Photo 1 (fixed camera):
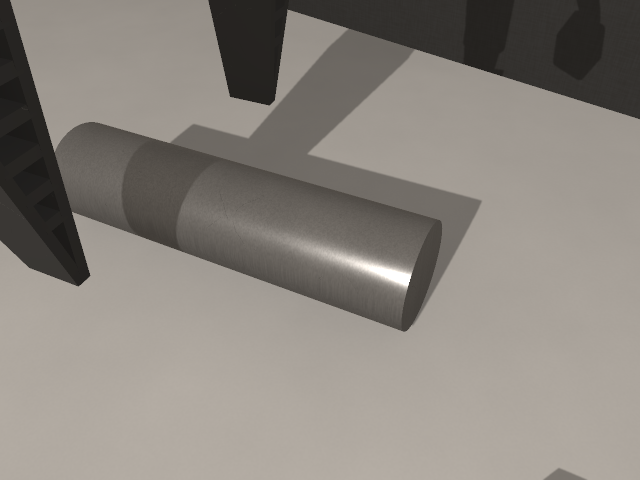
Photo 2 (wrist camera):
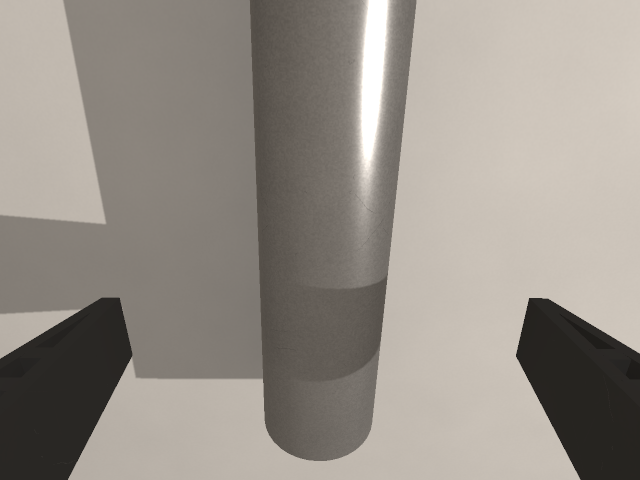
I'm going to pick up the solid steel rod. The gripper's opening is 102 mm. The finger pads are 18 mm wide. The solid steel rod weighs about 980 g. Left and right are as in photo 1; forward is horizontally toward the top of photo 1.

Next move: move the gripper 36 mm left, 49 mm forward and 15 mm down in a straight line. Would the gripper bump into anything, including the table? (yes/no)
no
